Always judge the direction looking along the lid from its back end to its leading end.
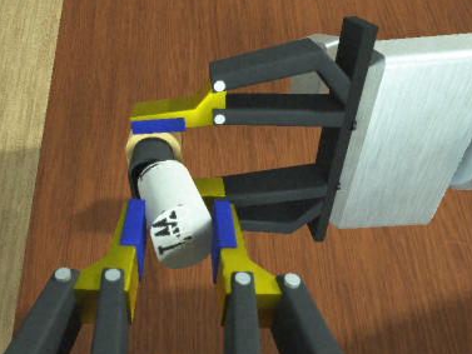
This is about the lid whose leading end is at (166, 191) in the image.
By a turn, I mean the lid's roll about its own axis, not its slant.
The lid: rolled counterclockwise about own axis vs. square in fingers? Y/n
Yes
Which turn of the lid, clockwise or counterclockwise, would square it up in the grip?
Clockwise
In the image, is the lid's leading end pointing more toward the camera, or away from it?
Away
